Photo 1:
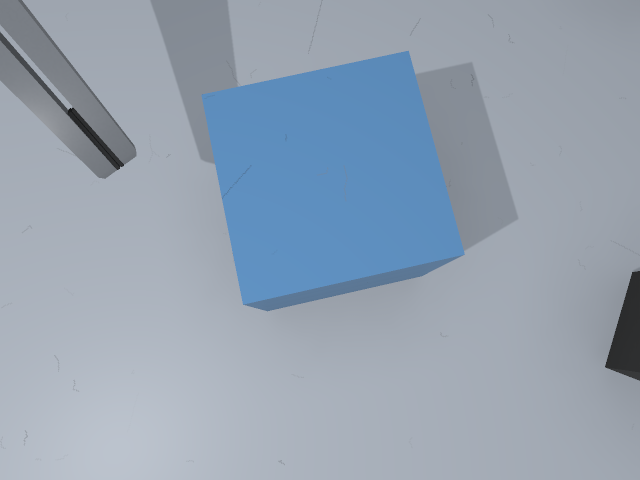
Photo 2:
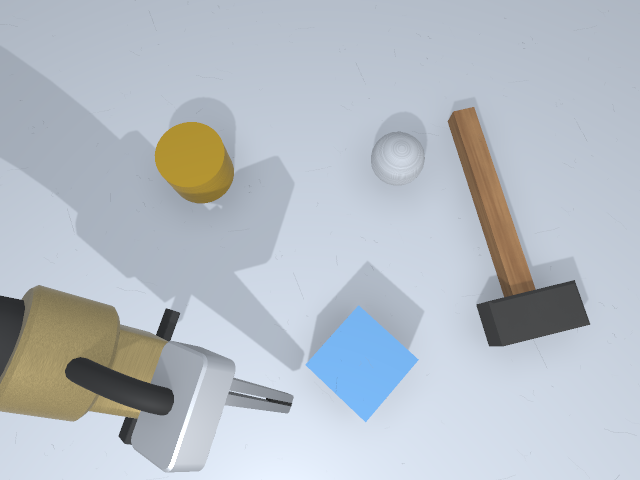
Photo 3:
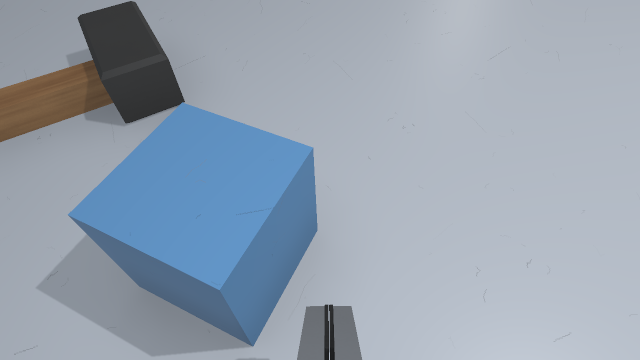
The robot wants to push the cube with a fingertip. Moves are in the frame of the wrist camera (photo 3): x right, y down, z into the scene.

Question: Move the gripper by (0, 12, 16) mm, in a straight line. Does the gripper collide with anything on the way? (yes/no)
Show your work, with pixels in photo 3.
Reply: Path of the gripper's tip: (328, 314) to (329, 332)
Height above the table: 52 mm to 32 mm
Nothing is in the way.
Answer: no

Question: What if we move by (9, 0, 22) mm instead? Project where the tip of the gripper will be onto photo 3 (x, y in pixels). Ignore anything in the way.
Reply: (352, 294)

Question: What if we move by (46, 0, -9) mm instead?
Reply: (480, 323)
